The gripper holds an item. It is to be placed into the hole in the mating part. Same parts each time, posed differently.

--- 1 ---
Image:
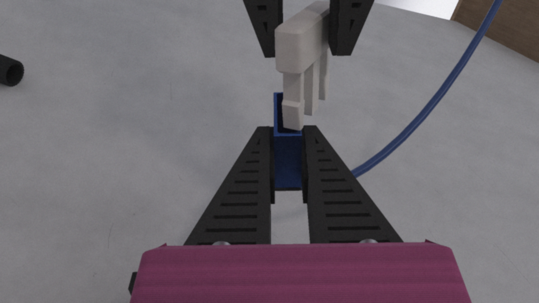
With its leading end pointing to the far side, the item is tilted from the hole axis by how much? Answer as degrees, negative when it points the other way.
0.0

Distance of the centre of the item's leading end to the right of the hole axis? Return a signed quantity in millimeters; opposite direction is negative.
7.4

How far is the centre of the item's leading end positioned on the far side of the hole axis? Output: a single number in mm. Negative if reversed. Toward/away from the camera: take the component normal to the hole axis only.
-1.3

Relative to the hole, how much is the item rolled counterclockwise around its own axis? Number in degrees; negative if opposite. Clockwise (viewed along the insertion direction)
-25.3

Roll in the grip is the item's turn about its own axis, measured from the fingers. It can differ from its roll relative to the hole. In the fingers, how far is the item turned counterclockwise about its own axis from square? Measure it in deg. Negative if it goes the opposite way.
-25.3

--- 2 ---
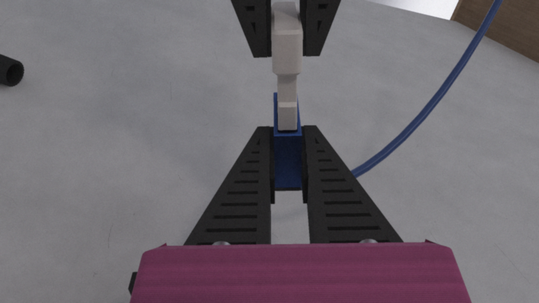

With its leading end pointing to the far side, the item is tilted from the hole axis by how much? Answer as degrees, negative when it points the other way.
0.0

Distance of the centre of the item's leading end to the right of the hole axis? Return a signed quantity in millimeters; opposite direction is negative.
0.0

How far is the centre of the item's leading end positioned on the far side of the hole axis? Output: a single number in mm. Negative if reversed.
0.0

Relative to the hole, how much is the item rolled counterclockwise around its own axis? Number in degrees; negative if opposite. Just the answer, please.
0.0

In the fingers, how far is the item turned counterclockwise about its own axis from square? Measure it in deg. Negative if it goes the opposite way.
0.0

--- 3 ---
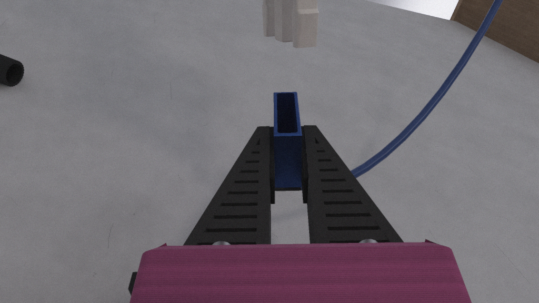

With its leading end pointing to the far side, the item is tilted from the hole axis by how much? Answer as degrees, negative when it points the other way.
-10.0

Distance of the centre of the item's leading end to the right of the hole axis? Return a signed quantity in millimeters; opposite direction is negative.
0.7

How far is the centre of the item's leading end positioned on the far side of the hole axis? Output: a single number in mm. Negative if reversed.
-10.7

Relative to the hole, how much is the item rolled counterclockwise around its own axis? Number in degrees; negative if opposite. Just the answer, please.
20.9

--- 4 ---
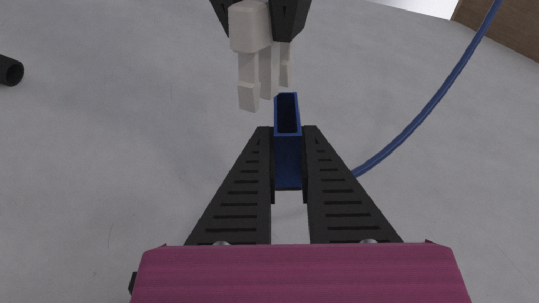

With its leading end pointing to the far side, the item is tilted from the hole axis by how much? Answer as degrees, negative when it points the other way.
-1.6

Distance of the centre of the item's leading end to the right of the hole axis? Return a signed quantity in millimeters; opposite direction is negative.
-7.0

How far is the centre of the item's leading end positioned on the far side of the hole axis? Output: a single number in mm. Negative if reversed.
1.5

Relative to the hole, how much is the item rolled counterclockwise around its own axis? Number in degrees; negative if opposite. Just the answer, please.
-28.3

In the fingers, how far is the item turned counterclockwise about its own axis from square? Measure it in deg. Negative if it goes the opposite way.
-3.6

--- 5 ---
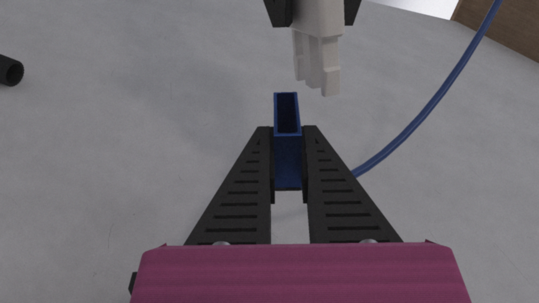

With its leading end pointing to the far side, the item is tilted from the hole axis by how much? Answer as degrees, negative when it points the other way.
-7.2

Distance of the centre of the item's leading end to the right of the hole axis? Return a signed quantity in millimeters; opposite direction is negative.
11.1

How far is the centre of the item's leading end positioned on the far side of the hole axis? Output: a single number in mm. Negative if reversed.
13.8

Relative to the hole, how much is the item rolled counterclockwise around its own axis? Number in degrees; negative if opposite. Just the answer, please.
19.9

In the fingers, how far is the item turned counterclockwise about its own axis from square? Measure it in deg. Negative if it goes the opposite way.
26.4

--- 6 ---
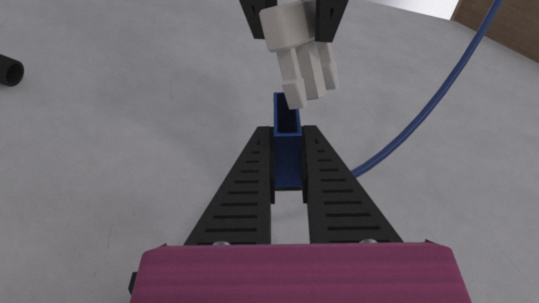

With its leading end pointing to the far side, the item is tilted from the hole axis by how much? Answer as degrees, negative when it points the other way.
-14.4

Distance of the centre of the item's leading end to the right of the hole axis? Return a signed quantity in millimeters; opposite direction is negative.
10.7

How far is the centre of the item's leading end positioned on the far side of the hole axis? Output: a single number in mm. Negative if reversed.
6.4

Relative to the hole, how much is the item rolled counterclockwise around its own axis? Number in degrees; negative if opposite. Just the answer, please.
-33.1

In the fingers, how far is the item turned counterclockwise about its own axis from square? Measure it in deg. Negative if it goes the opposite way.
-22.4

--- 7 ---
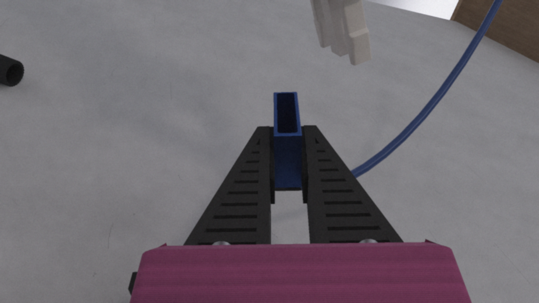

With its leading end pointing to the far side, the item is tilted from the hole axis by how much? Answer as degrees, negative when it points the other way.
0.0

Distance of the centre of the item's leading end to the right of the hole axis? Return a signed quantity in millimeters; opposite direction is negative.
19.7

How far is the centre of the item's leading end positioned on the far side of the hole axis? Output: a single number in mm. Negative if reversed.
2.7

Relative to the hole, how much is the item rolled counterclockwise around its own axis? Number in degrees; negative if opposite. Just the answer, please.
18.0
